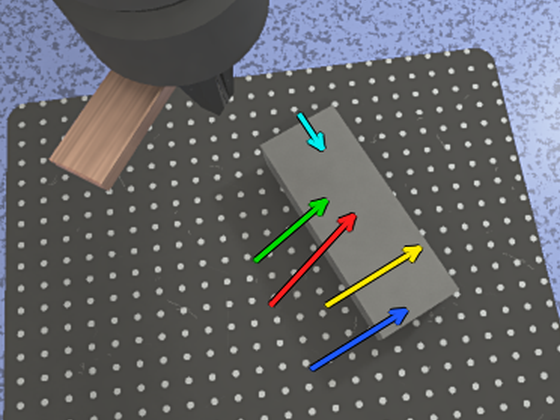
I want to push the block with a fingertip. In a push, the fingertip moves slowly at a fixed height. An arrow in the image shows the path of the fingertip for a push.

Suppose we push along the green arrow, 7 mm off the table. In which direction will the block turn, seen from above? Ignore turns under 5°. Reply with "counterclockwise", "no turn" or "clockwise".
clockwise
